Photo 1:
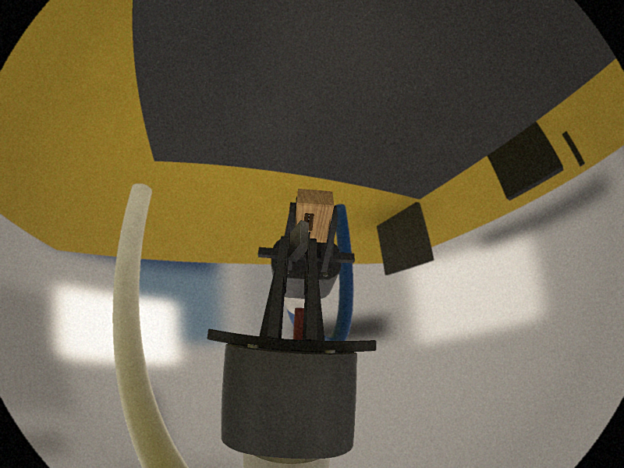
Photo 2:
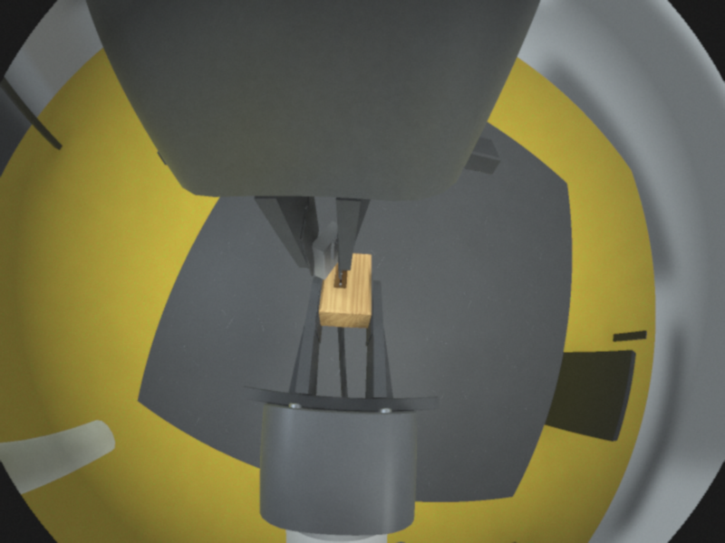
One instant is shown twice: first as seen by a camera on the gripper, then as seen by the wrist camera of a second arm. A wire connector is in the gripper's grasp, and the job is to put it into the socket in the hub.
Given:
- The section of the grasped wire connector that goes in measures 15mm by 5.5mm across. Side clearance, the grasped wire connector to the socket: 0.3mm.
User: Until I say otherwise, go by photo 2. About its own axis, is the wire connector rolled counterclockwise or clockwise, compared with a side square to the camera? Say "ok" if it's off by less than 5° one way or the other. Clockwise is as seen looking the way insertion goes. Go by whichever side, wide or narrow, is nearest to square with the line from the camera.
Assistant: Clockwise

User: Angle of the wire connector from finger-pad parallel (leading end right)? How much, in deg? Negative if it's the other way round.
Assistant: -2

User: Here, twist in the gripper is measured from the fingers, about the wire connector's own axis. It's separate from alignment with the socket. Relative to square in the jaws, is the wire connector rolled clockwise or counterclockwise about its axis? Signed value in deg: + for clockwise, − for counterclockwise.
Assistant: 25

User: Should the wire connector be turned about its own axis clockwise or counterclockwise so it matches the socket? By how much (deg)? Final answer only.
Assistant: Counterclockwise, 25°

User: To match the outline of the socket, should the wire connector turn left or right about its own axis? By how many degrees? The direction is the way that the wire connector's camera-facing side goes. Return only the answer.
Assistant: Right, 25°
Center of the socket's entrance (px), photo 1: [308, 222]
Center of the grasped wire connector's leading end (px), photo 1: [298, 228]
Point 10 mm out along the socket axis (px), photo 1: [308, 233]
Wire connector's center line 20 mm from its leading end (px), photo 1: [297, 253]
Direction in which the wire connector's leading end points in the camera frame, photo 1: [-0.01, -0.73, 0.68]
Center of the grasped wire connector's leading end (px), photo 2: [328, 266]
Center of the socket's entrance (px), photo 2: [341, 274]
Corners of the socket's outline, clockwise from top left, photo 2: [335, 261], [348, 262], [346, 288], [333, 287]
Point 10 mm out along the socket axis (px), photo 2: [341, 261]
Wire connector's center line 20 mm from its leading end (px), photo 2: [328, 236]
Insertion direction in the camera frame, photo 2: [-0.09, 0.60, 0.80]
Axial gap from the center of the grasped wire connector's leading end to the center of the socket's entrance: 6.1 mm
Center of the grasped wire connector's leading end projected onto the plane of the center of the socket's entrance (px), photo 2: [328, 274]
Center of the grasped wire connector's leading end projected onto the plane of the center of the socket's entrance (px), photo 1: [299, 221]
